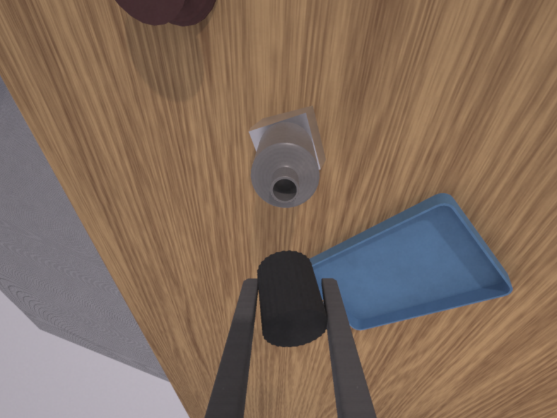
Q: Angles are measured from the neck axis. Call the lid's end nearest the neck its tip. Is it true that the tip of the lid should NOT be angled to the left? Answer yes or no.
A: yes
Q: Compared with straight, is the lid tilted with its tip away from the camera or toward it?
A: It's tilted with its tip toward the camera.
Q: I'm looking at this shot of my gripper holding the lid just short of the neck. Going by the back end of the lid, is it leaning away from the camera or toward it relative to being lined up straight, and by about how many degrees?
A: Away from the camera, 5°
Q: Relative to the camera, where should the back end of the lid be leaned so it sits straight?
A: Toward the camera
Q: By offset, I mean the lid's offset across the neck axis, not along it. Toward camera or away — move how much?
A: 2.6 mm toward the camera.
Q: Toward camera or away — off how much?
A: 2.6 mm away from the camera.
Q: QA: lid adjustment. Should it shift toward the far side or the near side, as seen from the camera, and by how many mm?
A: Near side, 2.6 mm
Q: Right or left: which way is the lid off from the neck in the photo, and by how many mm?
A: Right, 1.2 mm
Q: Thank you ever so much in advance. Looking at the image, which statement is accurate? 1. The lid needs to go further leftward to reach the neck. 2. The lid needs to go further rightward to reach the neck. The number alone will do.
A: 1
